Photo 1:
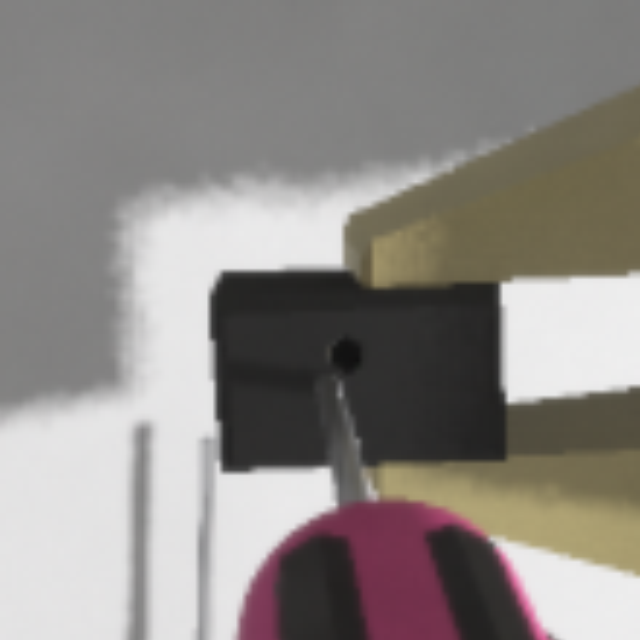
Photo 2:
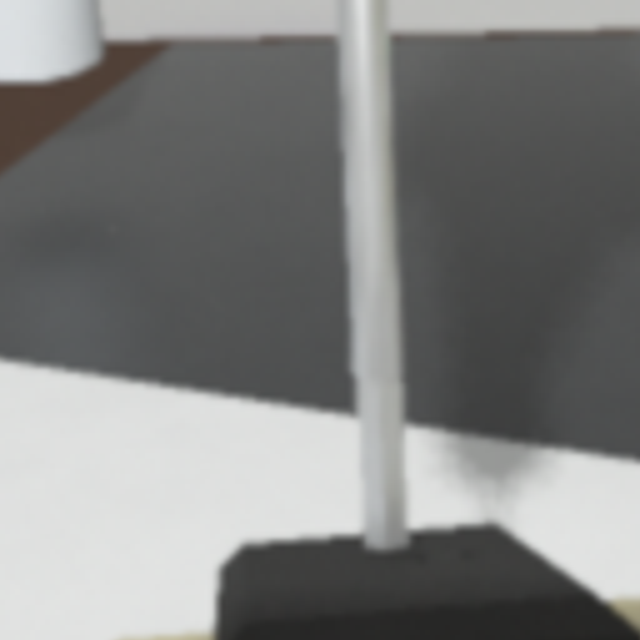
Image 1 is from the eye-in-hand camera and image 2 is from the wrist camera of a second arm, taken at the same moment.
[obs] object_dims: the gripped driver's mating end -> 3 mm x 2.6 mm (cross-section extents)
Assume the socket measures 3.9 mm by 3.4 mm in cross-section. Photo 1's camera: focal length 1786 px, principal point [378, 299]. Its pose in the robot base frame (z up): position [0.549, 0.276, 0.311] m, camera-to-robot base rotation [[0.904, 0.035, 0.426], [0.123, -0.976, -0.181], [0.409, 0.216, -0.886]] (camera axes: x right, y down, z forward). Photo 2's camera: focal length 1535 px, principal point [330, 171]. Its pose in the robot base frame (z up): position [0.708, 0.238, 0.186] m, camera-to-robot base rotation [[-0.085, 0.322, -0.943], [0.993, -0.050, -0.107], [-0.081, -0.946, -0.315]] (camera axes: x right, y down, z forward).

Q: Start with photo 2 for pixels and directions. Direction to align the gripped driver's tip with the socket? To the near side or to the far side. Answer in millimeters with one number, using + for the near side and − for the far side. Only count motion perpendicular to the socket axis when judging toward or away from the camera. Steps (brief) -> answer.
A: Photo 2: tip at [387, 546], socket at [446, 555]
Photo 1: tip at [327, 385], socket at [345, 355]
Let g be the gap along the axis, d the offset away from photo 2's camera, and s the offset to the right in photo 2
s ≈ -3.4 mm
In photo 2 it looks 0.7 mm out along the axis: 0.99 g + 0.14 d = 0.7
In photo 1 it looks -1.7 mm across the axis (right is positive): -1.0 d - 0.03 s = -1.7
Solving: g = 0.5 mm, d = 1.8 mm
Final answer: 1.8
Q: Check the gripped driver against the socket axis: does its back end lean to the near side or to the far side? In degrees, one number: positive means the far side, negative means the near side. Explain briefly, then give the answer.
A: If it were straight, the gripped driver would be seen about 82° from end-on
It's seen about 78° from end-on
Its back end leans 82 - 78 = 4° to the near side, so its tip points to the far side
Final answer: -4
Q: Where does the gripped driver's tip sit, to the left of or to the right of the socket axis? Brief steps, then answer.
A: Tip at [387, 546], socket at [446, 555]
Gap along the axis ≈ 0.5 mm
Pushed straight in, it lands at [387, 555]
Its miss has a component of 58.2 px left
Scale that way ≈ 17.02 px/mm
Offset = 58.2 / 17.02 = 3.4 mm
Final answer: left
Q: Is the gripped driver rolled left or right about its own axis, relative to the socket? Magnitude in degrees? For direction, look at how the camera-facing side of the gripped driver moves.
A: Can't tell exactly from this view: somewhere between 12° left and 34° right. I'd look again from closer, or from another side.
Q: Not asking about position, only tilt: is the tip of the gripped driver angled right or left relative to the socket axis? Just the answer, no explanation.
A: left
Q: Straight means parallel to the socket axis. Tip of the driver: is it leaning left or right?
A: Left.
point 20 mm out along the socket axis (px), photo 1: [341, 404]
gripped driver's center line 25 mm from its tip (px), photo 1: [341, 446]
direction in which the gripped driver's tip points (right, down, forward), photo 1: [-0.08, -0.19, 0.98]
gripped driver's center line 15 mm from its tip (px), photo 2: [375, 292]
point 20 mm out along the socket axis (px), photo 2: [419, 211]
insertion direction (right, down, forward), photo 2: [0.07, 0.99, -0.10]
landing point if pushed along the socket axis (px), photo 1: [327, 384]
